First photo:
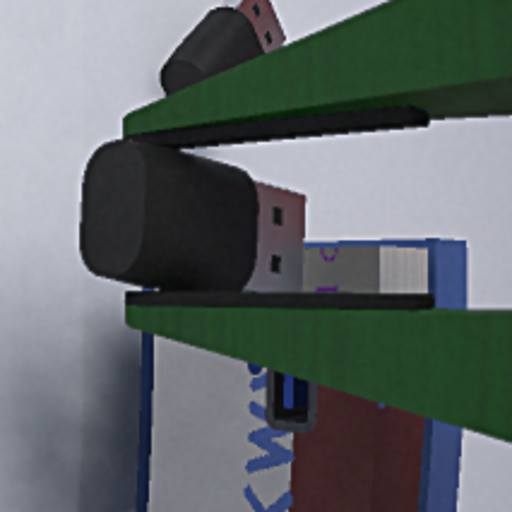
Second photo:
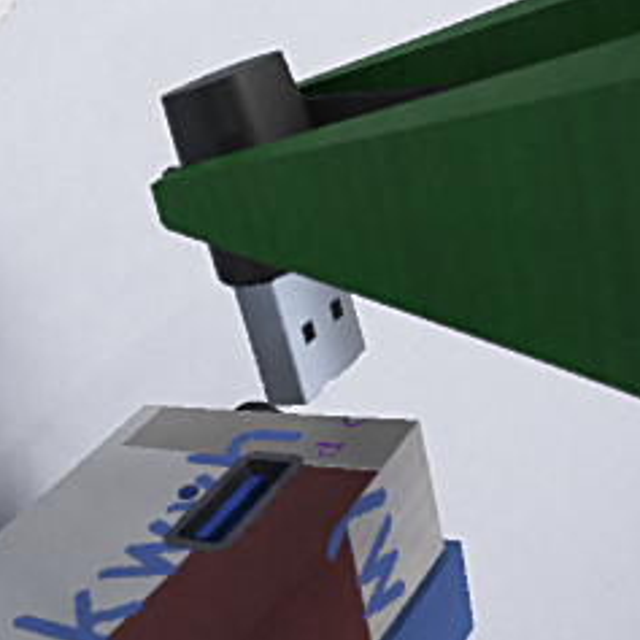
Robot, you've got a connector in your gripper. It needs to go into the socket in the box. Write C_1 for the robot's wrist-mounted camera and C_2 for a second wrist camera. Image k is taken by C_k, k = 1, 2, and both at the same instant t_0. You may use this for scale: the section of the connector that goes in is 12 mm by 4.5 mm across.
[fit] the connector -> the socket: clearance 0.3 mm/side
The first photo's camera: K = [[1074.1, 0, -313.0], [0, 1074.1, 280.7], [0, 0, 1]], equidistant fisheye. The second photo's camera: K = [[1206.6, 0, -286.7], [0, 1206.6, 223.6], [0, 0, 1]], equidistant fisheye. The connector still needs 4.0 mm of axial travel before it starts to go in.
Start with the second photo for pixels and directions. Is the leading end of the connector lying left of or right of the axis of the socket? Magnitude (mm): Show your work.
Tip at [319, 379], socket at [235, 499]
Gap along the axis ≈ 4.0 mm
Pushed straight in, it lands at [329, 415]
Its miss has a component of 112.6 px right
Scale that way ≈ 10.72 px/mm
Offset = 112.6 / 10.72 = 10.5 mm
Answer: Right, 10.5 mm

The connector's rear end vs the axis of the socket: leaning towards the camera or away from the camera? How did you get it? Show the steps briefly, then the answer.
Tip at [319, 379]
20 mm back along its center line: [257, 176]
If it were straight, that would be at [262, 182]
The difference has a component of 9.3 px away from the camera
At about 3.31 px/mm, that's 9.3 / 3.31 = 2.8 mm
Its rear end leans asin(2.8 / 20) = 8° that way, so its tip points towards the camera
Answer: Away

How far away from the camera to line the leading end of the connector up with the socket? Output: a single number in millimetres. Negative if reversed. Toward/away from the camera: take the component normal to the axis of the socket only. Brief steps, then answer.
The second photo: tip at [319, 379], socket at [235, 499]
The first photo: tip at [290, 247], socket at [292, 368]
Let g be the gap along the axis, d the offset away from the second photo's camera, and s the offset to the right in the second photo
s ≈ 10.5 mm
In the second photo it looks 8.1 mm out along the axis: 0.86 g + 0.51 d - 0.03 s = 8.1
In the first photo it looks -13.7 mm across the axis (down is positive): -0.86 d - 0.51 s = -13.7
Solving: g = 4.0 mm, d = 9.7 mm
Answer: -9.7

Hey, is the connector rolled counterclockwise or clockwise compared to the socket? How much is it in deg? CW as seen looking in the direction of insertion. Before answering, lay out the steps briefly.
Across its tip, its midline runs from [300, 380] to [338, 377]
Matched to the socket, that would run from [300, 380] to [338, 377]
So it's rolled about 0°
Answer: 0°

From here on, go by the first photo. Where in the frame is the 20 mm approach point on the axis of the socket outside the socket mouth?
[197, 379]

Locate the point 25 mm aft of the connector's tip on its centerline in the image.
[145, 215]

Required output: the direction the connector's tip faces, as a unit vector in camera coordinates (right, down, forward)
[0.92, 0.11, 0.37]

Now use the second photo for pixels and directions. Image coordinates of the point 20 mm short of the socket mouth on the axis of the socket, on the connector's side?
[173, 299]

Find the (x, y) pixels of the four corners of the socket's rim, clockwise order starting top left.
[249, 458], [293, 462], [219, 544], [173, 537]

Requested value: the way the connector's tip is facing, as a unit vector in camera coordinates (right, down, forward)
[0.36, 0.93, 0.03]

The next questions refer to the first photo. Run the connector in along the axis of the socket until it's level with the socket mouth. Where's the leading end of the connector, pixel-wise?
[307, 248]

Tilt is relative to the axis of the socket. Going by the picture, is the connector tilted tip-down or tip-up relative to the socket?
tip-down

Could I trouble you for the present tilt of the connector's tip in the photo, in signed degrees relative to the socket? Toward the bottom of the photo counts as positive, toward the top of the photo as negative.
+6°
